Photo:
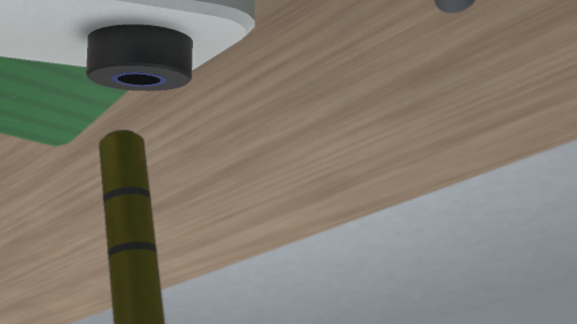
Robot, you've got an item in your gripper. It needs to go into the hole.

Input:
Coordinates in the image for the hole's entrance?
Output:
(138, 79)

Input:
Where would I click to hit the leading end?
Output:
(120, 137)

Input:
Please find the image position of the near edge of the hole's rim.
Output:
(139, 73)

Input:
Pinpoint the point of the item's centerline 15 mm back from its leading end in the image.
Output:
(130, 238)

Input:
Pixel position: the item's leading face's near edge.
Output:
(120, 129)

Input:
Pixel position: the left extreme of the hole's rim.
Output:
(117, 78)

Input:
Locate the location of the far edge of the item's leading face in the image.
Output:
(121, 144)

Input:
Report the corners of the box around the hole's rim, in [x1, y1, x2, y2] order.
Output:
[117, 73, 160, 84]

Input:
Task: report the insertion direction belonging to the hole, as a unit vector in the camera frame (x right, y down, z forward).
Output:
[0.03, -0.99, 0.11]

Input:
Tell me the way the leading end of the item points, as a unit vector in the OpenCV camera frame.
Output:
[-0.11, -0.90, 0.41]

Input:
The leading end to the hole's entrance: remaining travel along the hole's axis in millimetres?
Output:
11.5 mm

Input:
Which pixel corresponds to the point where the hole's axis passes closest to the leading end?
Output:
(136, 150)

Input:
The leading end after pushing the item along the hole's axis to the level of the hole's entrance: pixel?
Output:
(124, 56)

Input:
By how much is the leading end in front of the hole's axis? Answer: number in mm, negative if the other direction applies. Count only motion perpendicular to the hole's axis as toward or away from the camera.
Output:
12.6

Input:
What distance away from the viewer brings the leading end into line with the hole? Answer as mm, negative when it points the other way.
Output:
12.6

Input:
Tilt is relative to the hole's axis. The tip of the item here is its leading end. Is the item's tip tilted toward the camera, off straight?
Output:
No.

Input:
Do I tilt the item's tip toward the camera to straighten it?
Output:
Yes.

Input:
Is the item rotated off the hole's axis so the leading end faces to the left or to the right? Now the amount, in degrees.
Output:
7.3° left
